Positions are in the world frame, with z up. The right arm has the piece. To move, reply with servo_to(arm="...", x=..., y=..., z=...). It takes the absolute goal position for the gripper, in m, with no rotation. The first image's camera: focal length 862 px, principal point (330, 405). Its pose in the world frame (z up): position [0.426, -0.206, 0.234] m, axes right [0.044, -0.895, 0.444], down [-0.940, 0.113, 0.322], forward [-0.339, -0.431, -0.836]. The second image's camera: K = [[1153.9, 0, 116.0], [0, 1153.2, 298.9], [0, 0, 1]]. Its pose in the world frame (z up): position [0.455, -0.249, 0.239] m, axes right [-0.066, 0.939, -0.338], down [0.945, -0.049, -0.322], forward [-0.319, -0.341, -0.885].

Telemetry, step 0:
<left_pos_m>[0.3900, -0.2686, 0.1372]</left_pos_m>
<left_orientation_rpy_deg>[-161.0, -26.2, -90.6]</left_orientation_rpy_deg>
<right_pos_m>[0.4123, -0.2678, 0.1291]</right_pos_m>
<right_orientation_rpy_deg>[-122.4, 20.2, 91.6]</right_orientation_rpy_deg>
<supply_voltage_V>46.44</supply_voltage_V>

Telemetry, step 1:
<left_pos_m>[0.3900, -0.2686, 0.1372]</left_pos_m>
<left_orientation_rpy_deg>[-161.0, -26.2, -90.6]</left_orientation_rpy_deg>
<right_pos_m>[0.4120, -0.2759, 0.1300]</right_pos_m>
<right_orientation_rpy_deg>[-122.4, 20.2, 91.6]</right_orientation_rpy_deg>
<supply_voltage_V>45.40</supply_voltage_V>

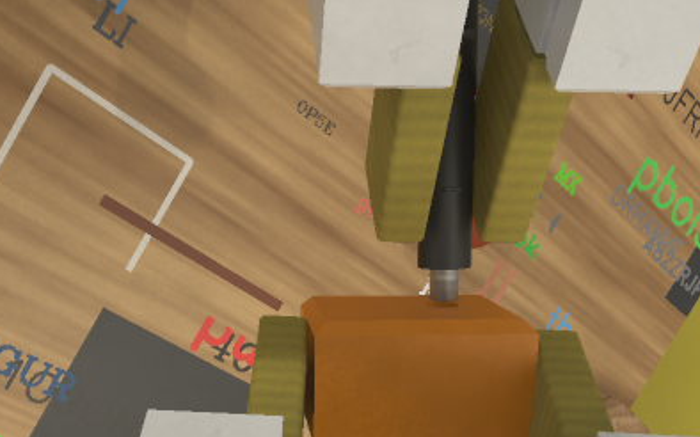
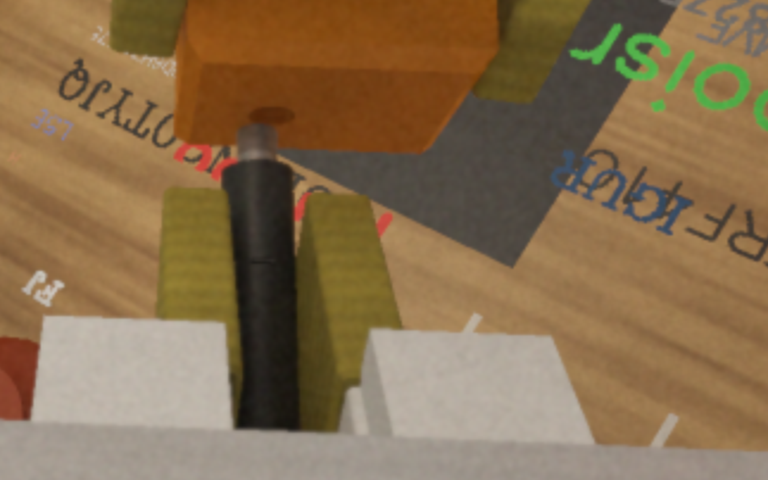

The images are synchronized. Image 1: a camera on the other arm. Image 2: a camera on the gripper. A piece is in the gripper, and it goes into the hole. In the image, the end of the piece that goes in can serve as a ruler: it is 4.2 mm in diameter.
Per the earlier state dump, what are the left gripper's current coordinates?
[0.3900, -0.2686, 0.1372]
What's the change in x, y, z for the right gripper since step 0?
[-0.0003, -0.0081, 0.0009]
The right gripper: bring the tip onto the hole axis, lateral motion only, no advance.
servo_to(arm="right", x=0.4122, y=-0.2736, z=0.1329)
